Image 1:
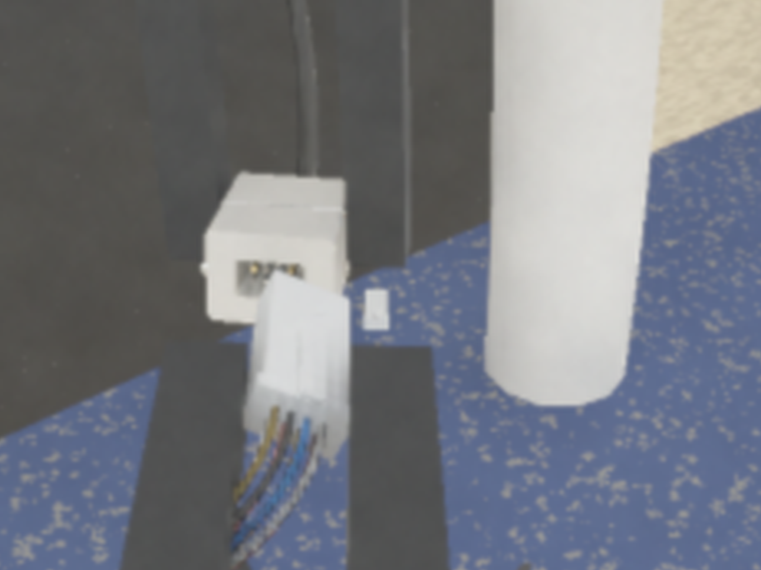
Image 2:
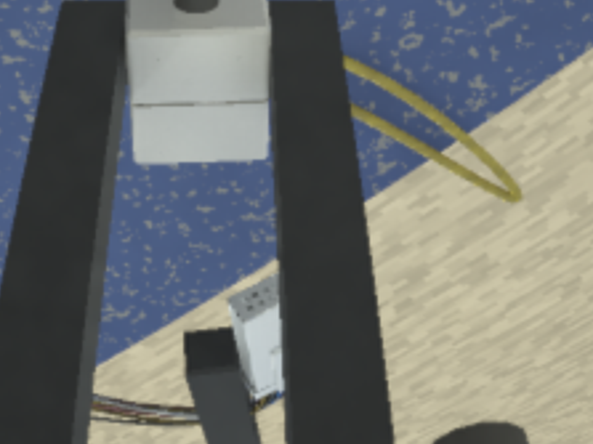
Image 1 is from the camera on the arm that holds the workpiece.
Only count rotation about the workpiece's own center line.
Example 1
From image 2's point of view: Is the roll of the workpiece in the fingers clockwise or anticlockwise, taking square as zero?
Anticlockwise
